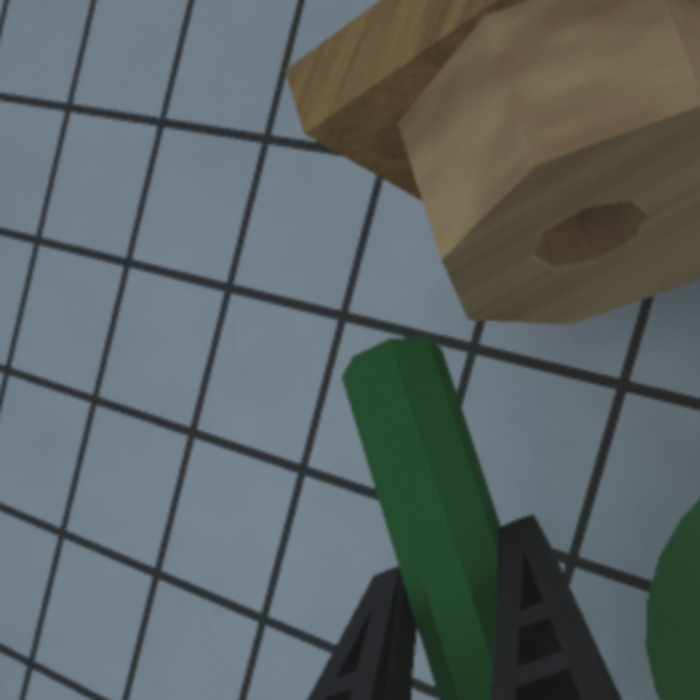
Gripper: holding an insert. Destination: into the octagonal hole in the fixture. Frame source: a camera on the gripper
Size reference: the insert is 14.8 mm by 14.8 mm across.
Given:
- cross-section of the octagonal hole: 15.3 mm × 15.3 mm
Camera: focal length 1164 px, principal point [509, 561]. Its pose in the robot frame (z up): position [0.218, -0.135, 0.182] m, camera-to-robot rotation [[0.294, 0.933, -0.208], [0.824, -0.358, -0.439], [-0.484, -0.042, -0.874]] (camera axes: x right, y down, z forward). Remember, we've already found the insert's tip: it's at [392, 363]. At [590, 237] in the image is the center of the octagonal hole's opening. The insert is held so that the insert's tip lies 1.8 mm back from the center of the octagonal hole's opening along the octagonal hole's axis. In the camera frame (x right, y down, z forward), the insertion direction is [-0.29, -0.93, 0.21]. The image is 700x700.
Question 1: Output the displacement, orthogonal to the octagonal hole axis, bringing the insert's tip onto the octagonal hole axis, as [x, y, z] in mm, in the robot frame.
[0.0, 36.5, 0.8]
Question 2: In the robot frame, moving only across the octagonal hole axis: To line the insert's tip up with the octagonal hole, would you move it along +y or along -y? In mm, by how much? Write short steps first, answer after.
Move right ≈ 33.1 mm, along [0.00, 0.92, -0.40]
Move farther from the camera ≈ -15.5 mm, along [0.00, -0.40, -0.92]
y: 33.1 × 0.92 + -15.5 × -0.4 = 36.7 mm
Answer: +y, 36.7 mm
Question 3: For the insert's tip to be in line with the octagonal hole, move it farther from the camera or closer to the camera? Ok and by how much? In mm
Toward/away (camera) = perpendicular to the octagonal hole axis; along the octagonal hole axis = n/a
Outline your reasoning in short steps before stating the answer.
Tip at [392, 363], octagonal hole at [590, 237]
Gap along the axis ≈ 1.8 mm
Pushed straight in, it lands at [389, 353]
Its miss has a component of 45.1 px farther from the camera
Scale that way ≈ 2.91 px/mm
Offset = 45.1 / 2.91 = 15.5 mm
Answer: Closer, 15.5 mm
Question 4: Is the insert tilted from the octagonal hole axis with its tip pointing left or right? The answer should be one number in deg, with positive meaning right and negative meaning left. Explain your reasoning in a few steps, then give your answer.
Tip at [392, 363]
30 mm back along its center line: [449, 542]
If it were straight, that would be at [447, 546]
The difference has a component of 3.5 px right
At about 6.8 px/mm, that's 3.5 / 6.8 = 0.5 mm
Its back end leans asin(0.5 / 30) = 1° that way, so its tip points left
Answer: -1
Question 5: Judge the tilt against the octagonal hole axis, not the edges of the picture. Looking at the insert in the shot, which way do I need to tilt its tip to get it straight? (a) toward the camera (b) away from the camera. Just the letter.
a
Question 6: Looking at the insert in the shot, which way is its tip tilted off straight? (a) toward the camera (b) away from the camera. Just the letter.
b
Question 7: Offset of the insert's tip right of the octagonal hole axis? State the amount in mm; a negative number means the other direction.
-33.1
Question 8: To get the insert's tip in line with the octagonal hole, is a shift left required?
No
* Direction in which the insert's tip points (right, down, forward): [-0.30, -0.92, 0.26]
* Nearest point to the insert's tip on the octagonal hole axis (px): [594, 248]
